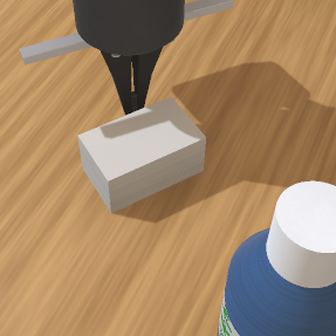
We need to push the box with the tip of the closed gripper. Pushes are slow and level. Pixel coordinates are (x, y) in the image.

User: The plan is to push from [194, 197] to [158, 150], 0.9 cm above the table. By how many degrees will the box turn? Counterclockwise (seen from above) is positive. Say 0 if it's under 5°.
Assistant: 20
